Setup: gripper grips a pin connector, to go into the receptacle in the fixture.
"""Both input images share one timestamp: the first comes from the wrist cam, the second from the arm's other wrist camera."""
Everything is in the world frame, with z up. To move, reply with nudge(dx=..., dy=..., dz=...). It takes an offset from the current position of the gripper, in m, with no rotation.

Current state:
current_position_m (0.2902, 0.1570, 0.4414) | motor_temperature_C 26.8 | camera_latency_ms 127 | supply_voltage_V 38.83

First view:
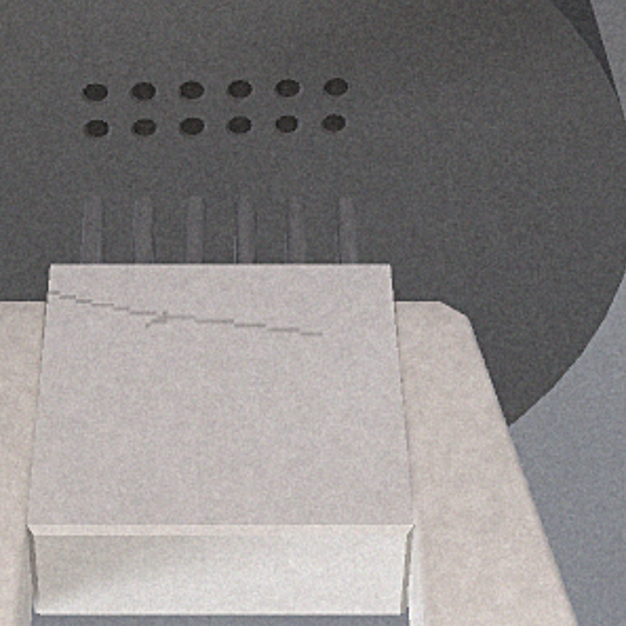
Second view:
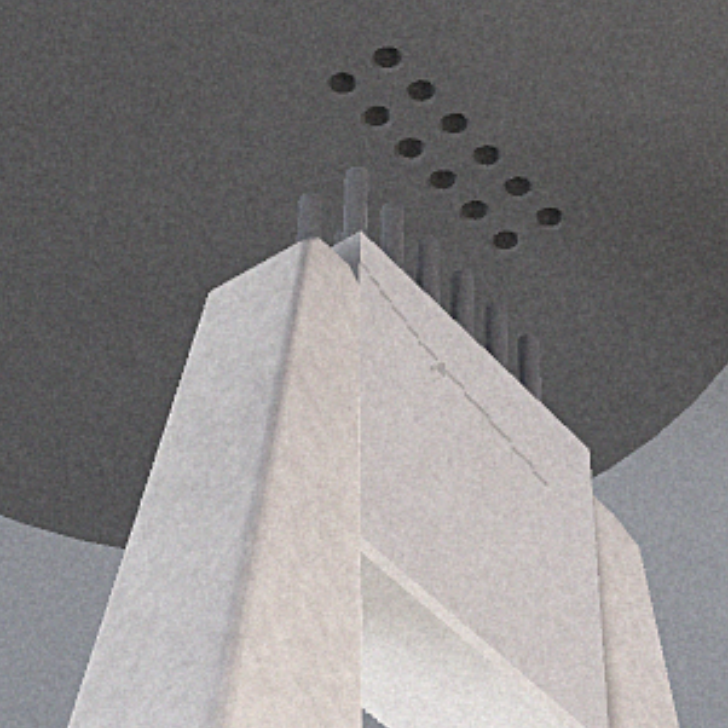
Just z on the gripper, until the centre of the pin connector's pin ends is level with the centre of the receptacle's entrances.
nudge(dx=0.0000, dy=0.0000, dz=-0.0066)
